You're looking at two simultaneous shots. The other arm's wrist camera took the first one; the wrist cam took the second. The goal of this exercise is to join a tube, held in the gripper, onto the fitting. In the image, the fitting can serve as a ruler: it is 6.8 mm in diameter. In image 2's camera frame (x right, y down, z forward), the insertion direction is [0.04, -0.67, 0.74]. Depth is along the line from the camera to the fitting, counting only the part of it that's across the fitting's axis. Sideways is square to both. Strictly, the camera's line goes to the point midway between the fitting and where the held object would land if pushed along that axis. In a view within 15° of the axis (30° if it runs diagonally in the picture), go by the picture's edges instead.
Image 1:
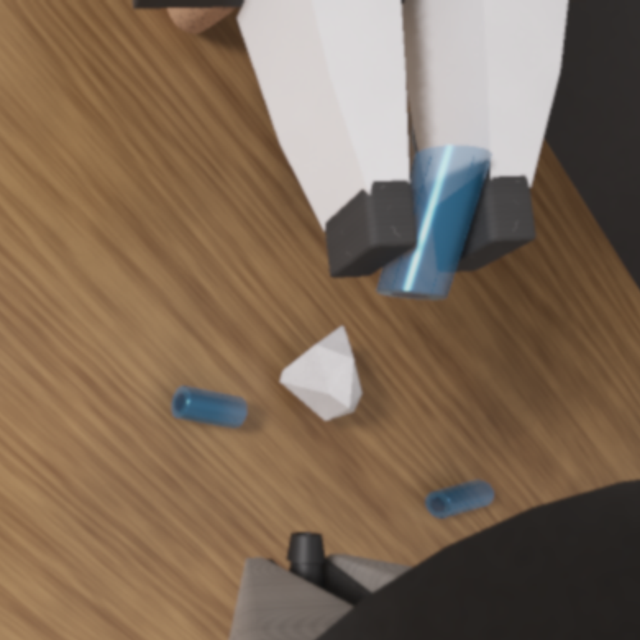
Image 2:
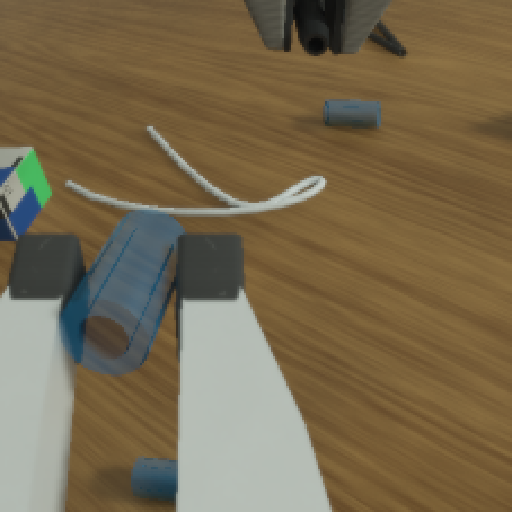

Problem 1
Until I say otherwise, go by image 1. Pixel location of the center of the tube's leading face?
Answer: (410, 295)
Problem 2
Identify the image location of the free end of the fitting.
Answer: (306, 534)
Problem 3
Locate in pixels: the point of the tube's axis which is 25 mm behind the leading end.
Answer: (450, 161)
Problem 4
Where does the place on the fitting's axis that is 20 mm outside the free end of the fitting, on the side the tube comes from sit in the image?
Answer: (307, 425)
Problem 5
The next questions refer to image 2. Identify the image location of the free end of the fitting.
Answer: (315, 44)
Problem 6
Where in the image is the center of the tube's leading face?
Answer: (151, 242)
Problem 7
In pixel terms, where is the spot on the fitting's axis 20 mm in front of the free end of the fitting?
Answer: (326, 92)
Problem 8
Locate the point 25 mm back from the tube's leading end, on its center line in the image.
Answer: (105, 333)
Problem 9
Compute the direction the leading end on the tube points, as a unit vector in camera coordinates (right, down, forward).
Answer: [0.19, -0.49, 0.85]
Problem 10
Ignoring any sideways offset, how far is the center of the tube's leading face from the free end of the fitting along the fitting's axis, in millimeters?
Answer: 46.3 mm
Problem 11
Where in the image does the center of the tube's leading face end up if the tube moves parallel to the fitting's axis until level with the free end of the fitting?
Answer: (172, 99)
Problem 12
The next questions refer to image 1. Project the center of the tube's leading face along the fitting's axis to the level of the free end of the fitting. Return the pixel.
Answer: (405, 518)
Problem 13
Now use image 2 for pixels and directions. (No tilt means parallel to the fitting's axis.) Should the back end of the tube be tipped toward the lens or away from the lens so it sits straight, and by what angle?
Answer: Away from the lens, 13°
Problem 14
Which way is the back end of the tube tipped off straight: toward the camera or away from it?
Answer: The back end is tipped toward the camera.
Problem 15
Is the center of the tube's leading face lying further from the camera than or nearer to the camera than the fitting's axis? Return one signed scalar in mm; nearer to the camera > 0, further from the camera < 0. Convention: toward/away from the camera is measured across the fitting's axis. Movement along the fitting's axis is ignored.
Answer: -12.6
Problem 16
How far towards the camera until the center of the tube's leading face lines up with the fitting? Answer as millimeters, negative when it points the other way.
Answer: +12.6
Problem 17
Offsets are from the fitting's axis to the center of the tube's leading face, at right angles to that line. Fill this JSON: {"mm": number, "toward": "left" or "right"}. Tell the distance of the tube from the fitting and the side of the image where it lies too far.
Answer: {"mm": 30.3, "toward": "left"}
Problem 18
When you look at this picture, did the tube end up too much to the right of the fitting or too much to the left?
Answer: left
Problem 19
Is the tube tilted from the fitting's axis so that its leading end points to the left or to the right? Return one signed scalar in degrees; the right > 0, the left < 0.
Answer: +8
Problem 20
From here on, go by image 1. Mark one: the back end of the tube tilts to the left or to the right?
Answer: right
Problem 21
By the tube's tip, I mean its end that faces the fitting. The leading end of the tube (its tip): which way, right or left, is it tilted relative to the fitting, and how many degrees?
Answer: Left, 14°
